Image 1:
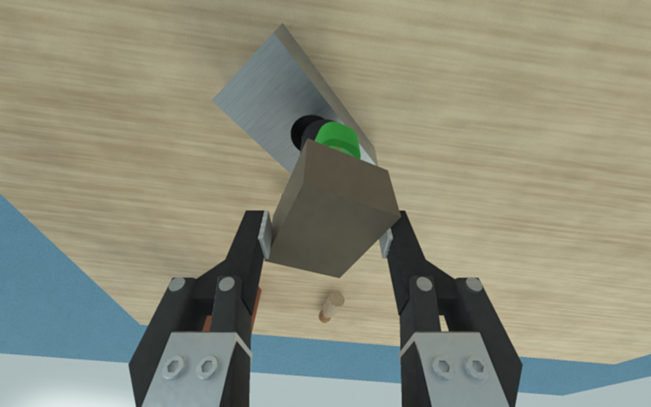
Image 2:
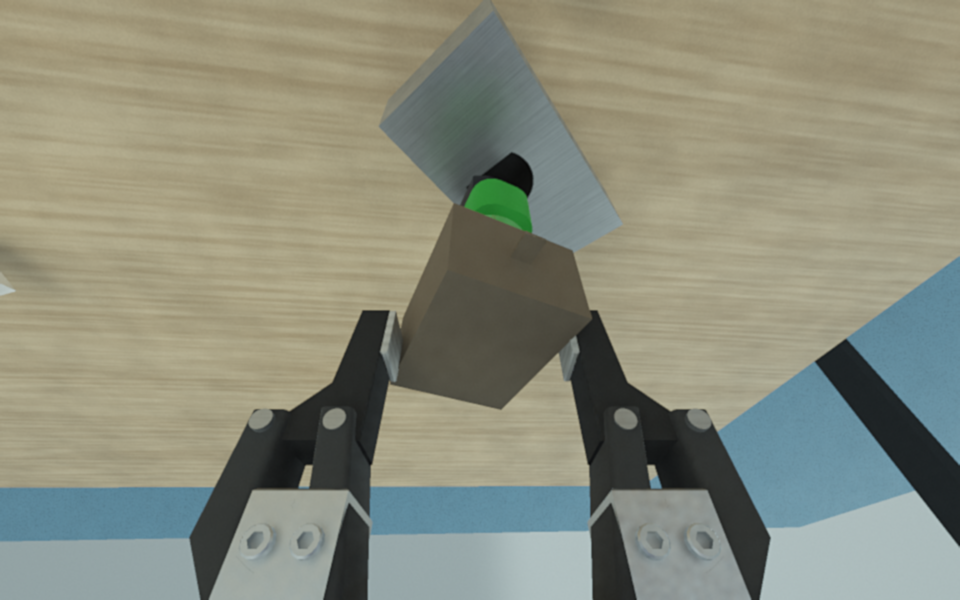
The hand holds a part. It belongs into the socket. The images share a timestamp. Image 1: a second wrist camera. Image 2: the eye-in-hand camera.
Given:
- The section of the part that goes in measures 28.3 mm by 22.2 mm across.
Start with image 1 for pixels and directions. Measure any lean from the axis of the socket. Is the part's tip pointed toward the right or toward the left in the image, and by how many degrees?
Toward the left, 2°
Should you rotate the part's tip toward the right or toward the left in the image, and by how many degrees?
Toward the right, 2°
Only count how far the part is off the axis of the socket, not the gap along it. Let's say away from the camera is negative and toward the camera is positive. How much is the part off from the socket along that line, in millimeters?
+5 mm
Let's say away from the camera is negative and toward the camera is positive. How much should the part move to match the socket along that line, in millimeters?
-5 mm
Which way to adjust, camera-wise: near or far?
Far.
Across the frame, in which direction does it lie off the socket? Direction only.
right
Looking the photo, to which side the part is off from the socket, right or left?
Right
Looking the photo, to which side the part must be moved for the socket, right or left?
Left
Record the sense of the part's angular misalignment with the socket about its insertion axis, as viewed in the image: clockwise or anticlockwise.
anticlockwise
